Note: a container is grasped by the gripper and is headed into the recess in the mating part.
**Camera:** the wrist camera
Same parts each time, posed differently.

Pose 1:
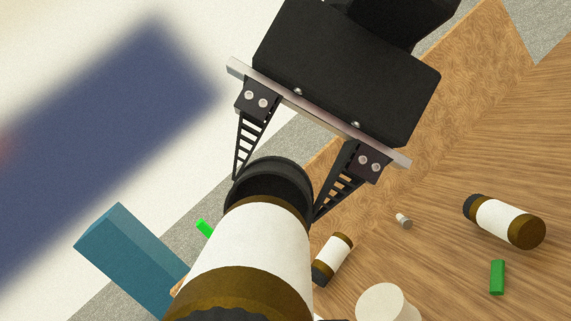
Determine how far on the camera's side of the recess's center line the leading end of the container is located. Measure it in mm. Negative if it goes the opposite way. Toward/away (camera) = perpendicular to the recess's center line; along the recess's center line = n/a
-2.5

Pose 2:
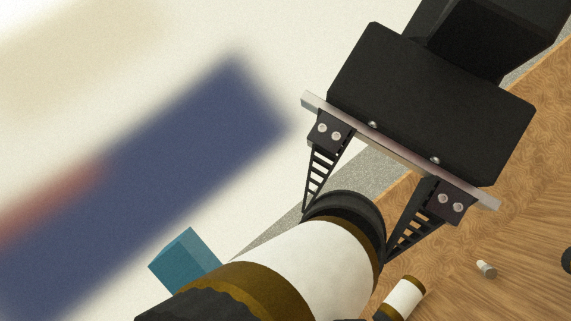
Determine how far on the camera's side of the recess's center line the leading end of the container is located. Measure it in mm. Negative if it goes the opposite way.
2.3

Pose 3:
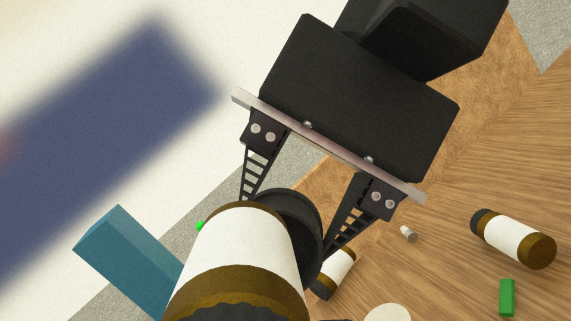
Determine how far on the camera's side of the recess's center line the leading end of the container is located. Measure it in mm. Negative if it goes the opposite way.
6.7

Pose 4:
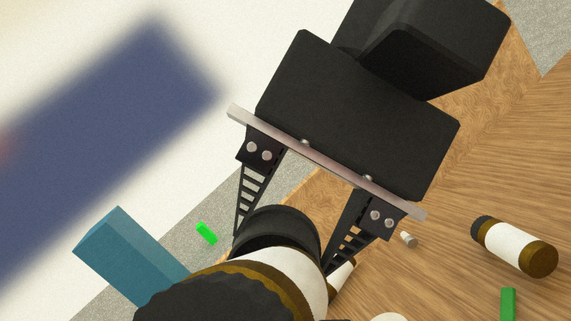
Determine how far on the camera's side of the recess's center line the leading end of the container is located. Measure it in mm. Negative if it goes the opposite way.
-1.3

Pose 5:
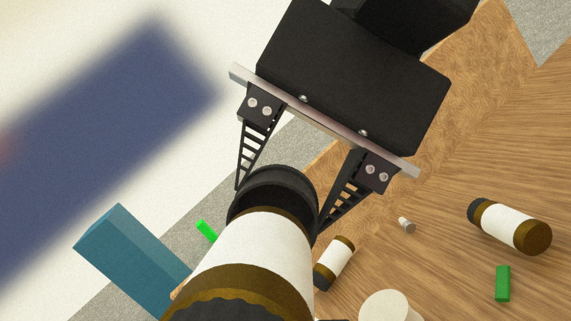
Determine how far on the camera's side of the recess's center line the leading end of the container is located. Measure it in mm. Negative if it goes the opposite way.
-4.6

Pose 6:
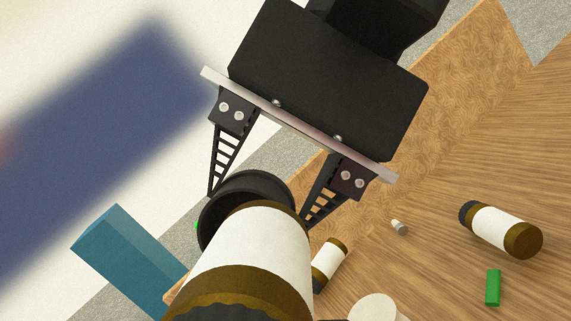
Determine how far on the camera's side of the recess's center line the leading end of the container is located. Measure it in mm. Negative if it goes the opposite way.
4.1

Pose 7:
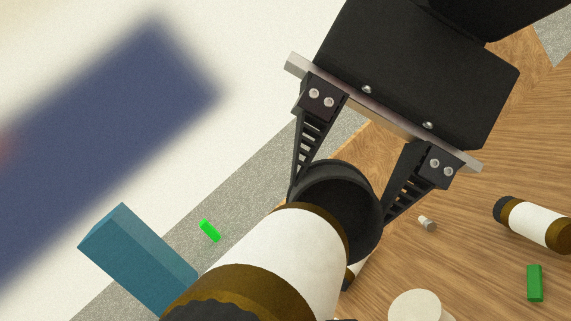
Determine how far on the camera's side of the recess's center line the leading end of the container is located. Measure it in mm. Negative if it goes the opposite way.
-3.8
